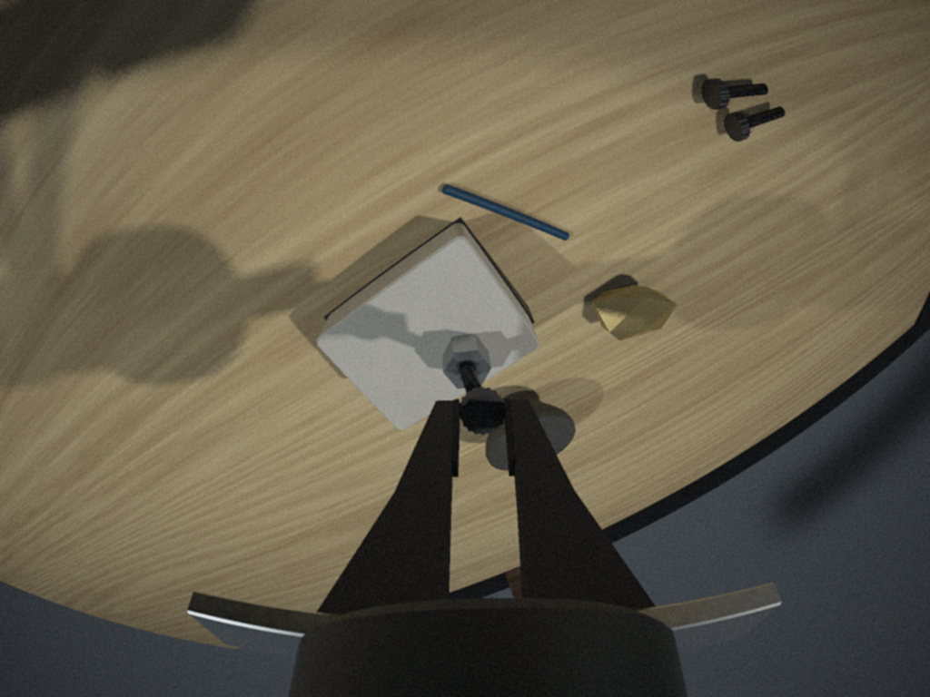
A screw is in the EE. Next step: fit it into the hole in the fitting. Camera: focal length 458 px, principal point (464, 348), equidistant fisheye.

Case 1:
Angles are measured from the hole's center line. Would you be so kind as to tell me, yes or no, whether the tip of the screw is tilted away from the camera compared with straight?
Yes
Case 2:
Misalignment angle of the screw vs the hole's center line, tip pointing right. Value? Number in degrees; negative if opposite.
-6
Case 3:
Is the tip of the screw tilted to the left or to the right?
The tip is tilted to the left.
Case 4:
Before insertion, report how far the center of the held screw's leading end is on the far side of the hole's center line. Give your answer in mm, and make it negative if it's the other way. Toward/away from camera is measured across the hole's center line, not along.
0.0
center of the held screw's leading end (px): (467, 372)
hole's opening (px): (467, 370)
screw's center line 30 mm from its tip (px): (480, 406)
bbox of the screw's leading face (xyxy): [460, 365, 475, 380]
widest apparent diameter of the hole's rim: 19 px
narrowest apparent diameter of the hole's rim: 16 px
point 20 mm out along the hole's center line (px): (470, 399)
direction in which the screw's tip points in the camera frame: [-0.13, -0.30, 0.94]
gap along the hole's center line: 1.8 mm
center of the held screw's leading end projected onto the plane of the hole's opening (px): (467, 370)
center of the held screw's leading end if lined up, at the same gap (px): (467, 372)
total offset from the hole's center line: 0.0 mm
